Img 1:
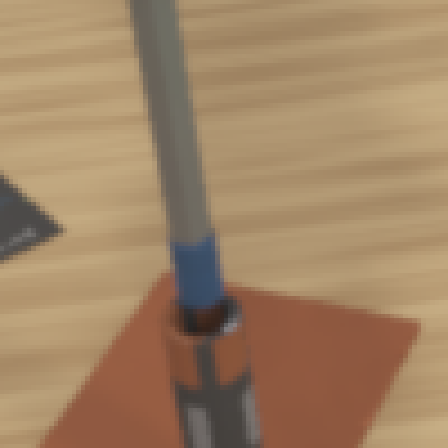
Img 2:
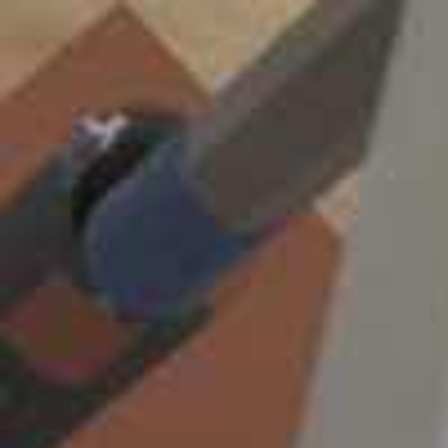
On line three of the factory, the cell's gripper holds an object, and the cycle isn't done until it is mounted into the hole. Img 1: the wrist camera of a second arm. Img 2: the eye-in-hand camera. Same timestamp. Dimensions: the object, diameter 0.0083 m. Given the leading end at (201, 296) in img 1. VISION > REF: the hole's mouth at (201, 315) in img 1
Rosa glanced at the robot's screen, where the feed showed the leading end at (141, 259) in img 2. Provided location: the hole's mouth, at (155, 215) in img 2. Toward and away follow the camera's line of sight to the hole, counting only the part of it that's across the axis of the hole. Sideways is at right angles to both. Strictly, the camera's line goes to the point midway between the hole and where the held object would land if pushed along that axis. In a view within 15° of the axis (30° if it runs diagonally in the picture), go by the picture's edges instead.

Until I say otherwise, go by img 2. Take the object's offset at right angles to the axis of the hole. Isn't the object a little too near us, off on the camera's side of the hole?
Yes

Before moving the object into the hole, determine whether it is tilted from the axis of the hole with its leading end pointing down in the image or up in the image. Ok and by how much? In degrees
0°

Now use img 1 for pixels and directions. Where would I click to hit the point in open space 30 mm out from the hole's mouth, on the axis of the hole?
(177, 174)

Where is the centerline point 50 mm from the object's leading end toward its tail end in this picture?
(160, 48)

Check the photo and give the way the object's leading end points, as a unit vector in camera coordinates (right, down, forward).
[0.05, 0.76, 0.65]

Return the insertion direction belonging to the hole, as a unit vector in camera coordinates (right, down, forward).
[0.05, 0.76, 0.65]

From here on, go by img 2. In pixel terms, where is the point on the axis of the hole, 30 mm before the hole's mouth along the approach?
(377, 14)

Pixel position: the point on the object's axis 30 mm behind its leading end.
(365, 59)

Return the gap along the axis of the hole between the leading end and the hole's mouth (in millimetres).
1 mm

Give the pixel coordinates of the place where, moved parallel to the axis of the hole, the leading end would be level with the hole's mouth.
(133, 266)

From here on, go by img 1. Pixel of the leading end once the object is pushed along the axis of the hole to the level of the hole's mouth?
(202, 302)

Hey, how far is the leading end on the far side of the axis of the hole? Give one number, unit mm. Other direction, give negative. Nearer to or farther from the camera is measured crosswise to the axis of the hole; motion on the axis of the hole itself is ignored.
+4

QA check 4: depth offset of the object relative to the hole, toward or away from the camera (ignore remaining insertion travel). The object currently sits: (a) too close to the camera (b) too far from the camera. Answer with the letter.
b
